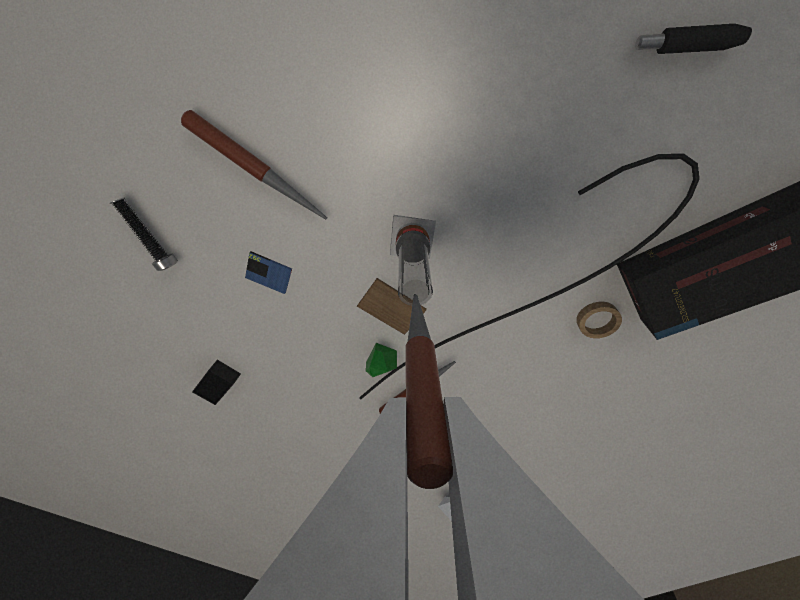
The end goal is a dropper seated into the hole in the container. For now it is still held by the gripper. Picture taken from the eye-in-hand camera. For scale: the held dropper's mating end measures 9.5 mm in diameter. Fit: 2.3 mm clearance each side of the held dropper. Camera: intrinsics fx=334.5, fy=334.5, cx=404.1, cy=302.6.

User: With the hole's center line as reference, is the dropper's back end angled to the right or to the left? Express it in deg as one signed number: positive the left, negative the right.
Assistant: -1
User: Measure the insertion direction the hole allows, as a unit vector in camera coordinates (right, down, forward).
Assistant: [0.00, -0.56, 0.83]
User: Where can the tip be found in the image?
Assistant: x=415, y=295
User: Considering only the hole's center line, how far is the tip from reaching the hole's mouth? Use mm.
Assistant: 7 mm
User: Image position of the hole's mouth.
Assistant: x=415, y=291
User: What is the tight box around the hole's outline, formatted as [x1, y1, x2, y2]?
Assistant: [401, 279, 429, 303]
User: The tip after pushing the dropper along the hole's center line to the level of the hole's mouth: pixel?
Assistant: x=415, y=288
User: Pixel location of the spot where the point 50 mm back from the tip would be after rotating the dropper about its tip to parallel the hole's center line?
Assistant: x=419, y=371
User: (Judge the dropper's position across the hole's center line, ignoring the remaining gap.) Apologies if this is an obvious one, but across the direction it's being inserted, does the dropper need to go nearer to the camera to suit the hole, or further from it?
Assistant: further
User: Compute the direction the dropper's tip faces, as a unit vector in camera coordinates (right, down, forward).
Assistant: [-0.01, -0.45, 0.89]
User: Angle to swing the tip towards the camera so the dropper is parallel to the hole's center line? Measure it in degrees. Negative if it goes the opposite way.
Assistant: 7
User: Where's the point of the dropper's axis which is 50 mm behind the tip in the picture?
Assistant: x=420, y=357
